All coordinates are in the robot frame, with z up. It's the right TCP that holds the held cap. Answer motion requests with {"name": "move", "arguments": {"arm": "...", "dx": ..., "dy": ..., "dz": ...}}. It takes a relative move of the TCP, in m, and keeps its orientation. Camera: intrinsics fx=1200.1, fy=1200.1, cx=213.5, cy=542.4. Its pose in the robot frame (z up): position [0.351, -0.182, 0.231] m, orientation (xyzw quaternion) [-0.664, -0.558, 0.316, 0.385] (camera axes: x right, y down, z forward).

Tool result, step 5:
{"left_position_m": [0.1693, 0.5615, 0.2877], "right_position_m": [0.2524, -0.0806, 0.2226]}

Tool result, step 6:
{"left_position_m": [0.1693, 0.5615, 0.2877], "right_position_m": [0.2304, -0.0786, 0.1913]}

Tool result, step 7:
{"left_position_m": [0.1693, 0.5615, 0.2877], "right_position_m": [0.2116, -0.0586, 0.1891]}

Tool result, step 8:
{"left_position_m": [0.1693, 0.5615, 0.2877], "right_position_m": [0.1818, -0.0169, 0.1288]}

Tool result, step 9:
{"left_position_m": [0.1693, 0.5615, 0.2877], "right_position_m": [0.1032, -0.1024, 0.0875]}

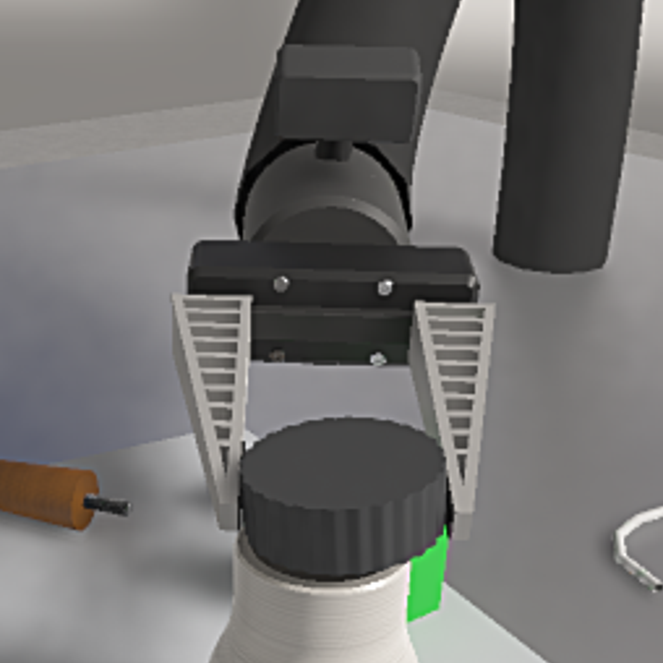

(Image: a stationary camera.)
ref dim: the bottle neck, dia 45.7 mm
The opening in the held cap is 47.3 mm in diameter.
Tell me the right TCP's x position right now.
0.1032 m
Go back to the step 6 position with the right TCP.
{"name": "move", "arguments": {"arm": "right", "dx": 0.1272, "dy": 0.0238, "dz": 0.1038}}
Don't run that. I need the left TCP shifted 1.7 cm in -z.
{"name": "move", "arguments": {"arm": "left", "dx": 0.0000, "dy": 0.0000, "dz": -0.0170}}
